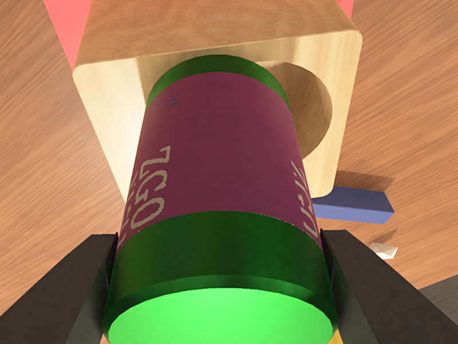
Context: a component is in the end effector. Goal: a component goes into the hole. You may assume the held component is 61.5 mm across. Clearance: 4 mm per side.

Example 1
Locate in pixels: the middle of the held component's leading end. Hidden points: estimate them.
(218, 117)
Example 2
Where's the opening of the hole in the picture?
(259, 127)
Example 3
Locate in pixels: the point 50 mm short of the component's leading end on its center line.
(219, 207)
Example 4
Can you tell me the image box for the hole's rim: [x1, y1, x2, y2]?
[185, 61, 332, 177]
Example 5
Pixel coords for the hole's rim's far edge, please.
(268, 174)
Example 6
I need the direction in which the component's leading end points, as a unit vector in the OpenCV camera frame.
[-0.03, -0.71, 0.70]
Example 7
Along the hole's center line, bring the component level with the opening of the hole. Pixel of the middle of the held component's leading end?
(216, 109)
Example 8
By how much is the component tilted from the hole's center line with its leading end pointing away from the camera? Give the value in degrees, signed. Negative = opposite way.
2
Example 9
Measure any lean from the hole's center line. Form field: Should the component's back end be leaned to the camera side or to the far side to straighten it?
The back end should be leaned 2° to the far side.
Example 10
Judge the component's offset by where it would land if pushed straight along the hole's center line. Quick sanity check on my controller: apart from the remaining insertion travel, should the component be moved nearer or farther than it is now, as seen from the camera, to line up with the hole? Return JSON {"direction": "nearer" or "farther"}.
{"direction": "farther"}
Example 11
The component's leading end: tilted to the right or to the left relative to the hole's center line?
Right
